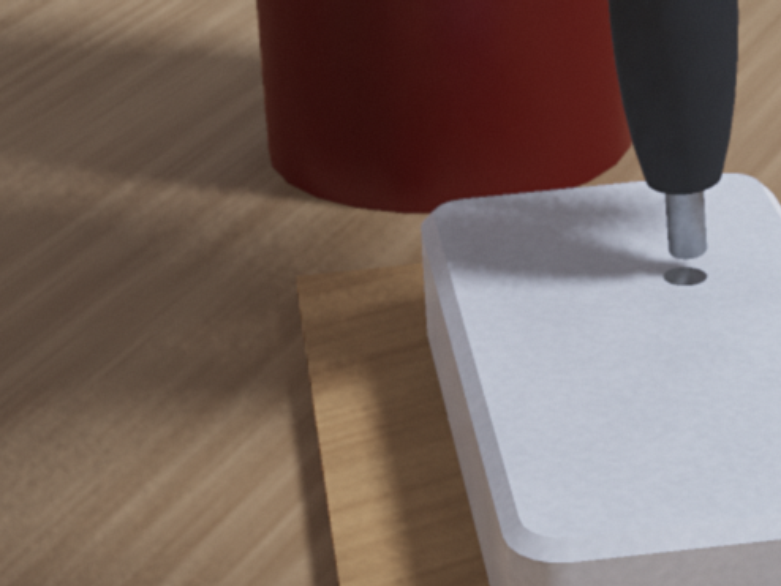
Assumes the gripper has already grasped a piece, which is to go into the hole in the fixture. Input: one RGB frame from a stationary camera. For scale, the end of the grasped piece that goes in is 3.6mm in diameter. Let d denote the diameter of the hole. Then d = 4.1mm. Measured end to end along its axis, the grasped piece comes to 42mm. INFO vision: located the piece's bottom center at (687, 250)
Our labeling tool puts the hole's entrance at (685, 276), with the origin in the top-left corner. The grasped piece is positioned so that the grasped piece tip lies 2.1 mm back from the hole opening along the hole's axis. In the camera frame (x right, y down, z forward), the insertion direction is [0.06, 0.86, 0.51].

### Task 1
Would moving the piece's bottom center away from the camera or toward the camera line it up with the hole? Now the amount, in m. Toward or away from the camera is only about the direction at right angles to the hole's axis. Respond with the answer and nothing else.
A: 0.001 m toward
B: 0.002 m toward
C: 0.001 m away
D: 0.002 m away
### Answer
A

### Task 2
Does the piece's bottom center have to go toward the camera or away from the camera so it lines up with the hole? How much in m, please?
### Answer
0.001 m toward

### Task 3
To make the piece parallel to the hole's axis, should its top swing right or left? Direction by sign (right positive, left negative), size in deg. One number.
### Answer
3.2

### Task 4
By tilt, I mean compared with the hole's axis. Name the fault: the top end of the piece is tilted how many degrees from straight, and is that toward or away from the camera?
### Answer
2.3 degrees toward the camera

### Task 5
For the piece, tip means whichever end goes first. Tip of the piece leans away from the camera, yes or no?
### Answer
Yes

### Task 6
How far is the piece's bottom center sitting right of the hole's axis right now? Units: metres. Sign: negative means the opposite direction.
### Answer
0.000

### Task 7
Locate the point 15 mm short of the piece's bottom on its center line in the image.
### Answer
(678, 99)

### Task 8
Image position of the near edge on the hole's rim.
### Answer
(685, 286)

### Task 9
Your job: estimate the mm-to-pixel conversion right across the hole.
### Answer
10.9

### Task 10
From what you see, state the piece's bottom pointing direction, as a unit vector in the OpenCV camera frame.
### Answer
[0.12, 0.83, 0.54]

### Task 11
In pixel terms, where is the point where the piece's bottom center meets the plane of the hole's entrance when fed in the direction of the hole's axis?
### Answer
(687, 271)

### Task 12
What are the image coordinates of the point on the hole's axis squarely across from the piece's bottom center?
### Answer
(685, 255)
